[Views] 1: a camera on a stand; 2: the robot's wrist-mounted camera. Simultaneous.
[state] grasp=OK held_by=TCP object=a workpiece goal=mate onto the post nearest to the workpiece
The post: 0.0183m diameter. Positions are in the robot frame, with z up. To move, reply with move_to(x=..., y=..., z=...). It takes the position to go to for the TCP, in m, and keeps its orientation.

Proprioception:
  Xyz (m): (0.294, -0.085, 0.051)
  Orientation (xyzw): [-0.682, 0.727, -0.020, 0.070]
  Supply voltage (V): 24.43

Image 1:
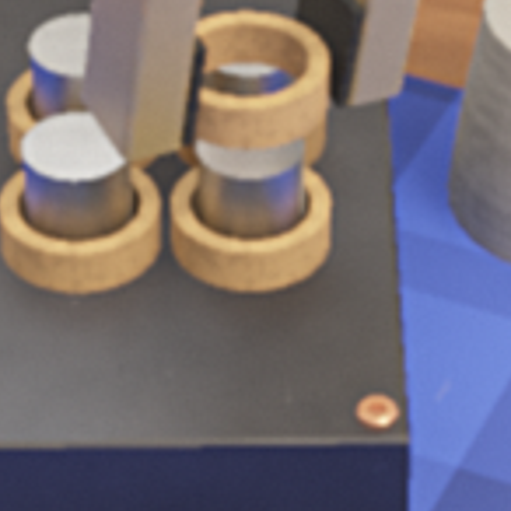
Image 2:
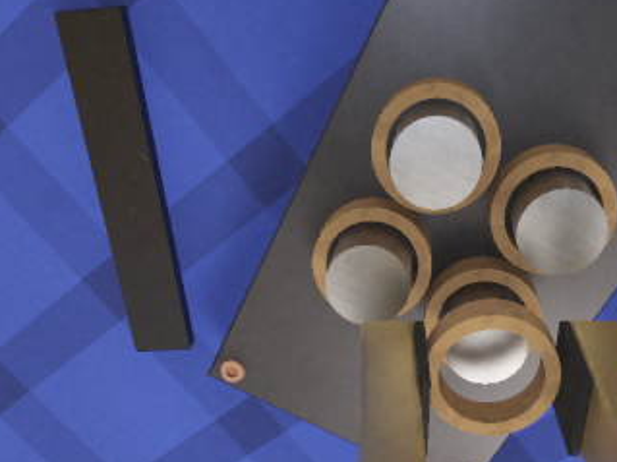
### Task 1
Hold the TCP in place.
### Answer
move_to(x=0.294, y=-0.085, z=0.051)
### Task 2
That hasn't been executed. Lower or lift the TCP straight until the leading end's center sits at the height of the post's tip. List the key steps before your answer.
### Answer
Now at (0.294, -0.085, 0.051)
Move by (0.000, 0.000, -0.008)
x: 0.294 + 0.000 = 0.294
y: -0.085 + 0.000 = -0.085
z: 0.051 - 0.008 = 0.043
Answer: move_to(x=0.294, y=-0.085, z=0.043)
